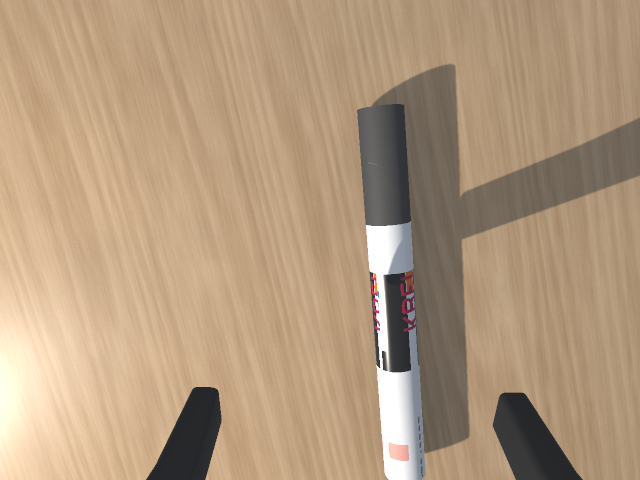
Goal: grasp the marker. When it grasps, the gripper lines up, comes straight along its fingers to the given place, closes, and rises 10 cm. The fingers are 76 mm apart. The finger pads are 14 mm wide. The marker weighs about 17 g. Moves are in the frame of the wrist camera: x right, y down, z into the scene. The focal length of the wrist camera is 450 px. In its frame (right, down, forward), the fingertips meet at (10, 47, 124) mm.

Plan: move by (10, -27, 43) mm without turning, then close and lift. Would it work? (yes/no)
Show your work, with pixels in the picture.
Open fingertips: (273, 290) and (478, 293)
Their height above the table: 8 mm
Way in: clear.
The fingers overlap it by 11 mm from their tips.
Width at the pads: 16 mm
Once gripped, the pads press on it about 5° from head-on.
Weight: about 17 g
Center of mass: (393, 301)
The pads can hold that.
Answer: yes
